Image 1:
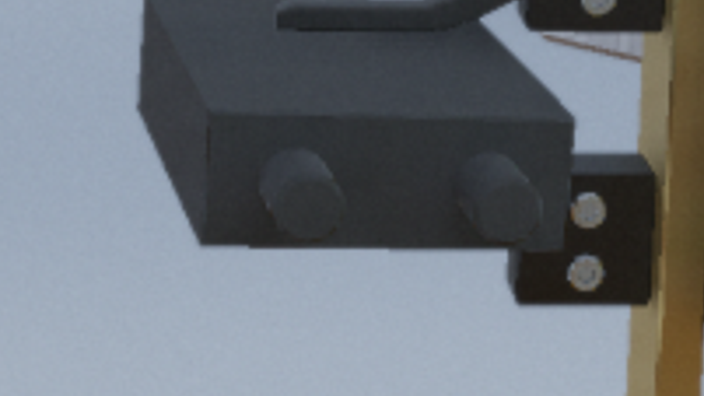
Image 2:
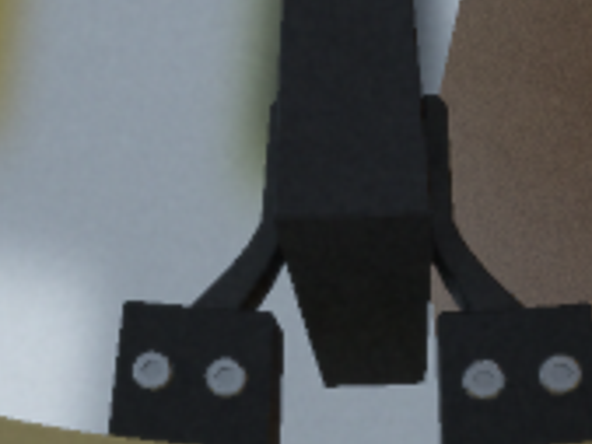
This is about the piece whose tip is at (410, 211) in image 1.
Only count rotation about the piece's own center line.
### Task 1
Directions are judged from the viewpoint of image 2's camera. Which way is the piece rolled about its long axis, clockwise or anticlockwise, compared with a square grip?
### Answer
Anticlockwise
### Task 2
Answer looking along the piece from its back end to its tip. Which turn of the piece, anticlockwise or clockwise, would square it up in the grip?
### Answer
Clockwise
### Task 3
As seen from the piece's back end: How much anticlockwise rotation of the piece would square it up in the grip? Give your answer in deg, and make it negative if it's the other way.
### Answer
-3
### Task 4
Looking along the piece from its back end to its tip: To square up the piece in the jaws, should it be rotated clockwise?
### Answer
Yes
